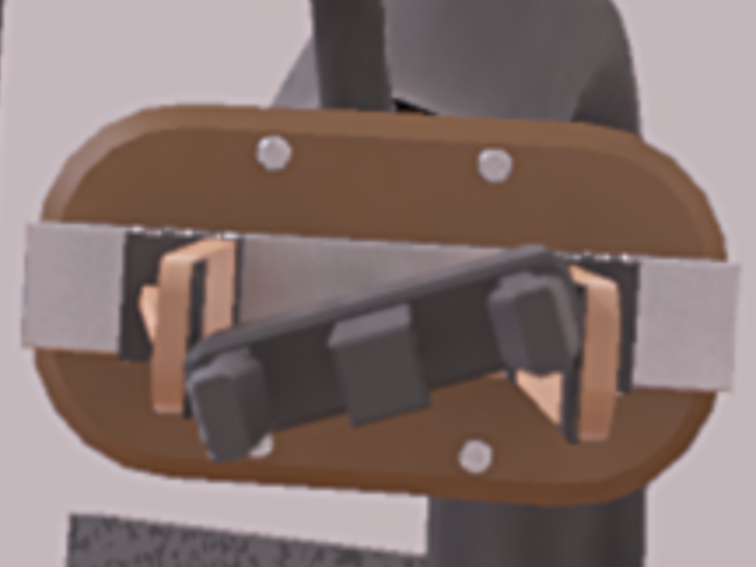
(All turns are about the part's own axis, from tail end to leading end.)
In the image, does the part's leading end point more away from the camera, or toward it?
toward
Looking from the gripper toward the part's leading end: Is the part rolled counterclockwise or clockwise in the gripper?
clockwise
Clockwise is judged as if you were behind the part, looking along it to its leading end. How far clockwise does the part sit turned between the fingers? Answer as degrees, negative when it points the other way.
18.9
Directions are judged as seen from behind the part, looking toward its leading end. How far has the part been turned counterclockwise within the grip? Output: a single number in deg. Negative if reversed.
-18.9
